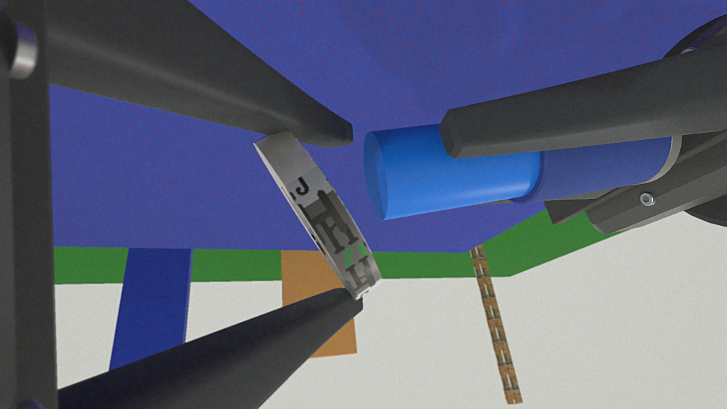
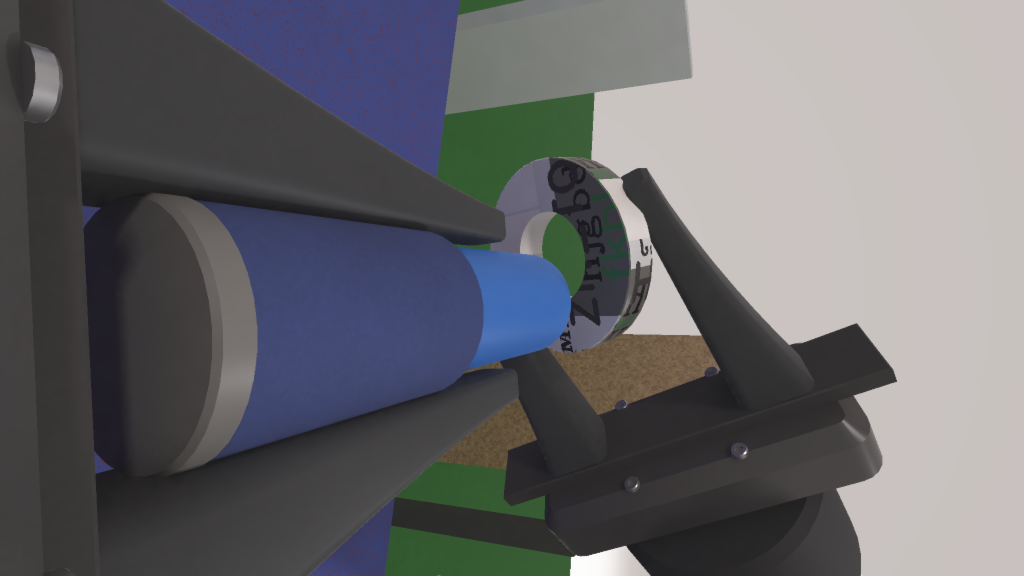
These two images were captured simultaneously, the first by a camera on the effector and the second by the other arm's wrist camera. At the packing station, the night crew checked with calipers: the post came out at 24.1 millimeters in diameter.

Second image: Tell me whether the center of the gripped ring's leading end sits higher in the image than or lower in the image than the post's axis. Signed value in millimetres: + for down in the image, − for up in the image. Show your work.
Leading end at (550,257), post at (525,303)
Gap along the axis ≈ 12.0 mm
Pushed straight on, it lands at (530,255)
Its miss has a component of 47.4 px up in the image
Scale that way ≈ 4.06 px/mm
Offset = 47.4 / 4.06 = 11.7 mm
Final answer: -11.7
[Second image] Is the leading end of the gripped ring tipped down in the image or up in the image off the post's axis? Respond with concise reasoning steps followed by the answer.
Leading end at (550,257)
10 mm back along its center line: (576,253)
If it were straight, that would be at (565,259)
The difference has a component of 5.9 px up in the image
At about 3.57 px/mm, that's 5.9 / 3.57 = 1.7 mm
Its rear end leans asin(1.7 / 10) = 10° that way, so its leading end points down in the image
Final answer: Down
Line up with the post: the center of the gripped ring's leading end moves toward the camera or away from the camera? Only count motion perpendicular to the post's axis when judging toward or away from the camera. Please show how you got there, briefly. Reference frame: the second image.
The second image: leading end at (550,257), post at (525,303)
The first image: leading end at (330,206), post at (374,176)
Let g be the gap along the axis, d the offset away from the second image's camera, and s the offset downward in the second image
s ≈ -11.7 mm
In the second image it looks 7.5 mm out along the axis: 0.46 g - 0.89 d - 0.09 s = 7.5
In the first image it looks 13.9 mm out along the axis: 0.97 g + 0.12 d - 0.2 s = 13.9
Solving: g = 12.0 mm, d = -1.0 mm
Final answer: Away
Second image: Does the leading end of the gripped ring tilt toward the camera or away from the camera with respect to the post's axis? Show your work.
Leading end at (550,257)
10 mm back along its center line: (576,253)
If it were straight, that would be at (565,259)
The difference has a component of 12.0 px toward the camera
At about 3.31 px/mm, that's 12.0 / 3.31 = 3.6 mm
Its rear end leans asin(3.6 / 10) = 21° that way, so its leading end points away from the camera
Final answer: Away
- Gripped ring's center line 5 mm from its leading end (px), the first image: (315,216)
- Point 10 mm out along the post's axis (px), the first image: (338,181)
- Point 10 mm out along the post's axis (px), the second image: (543,301)
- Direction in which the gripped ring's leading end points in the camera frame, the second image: [-0.75, 0.16, -0.65]
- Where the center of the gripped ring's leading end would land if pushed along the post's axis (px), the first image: (370,200)
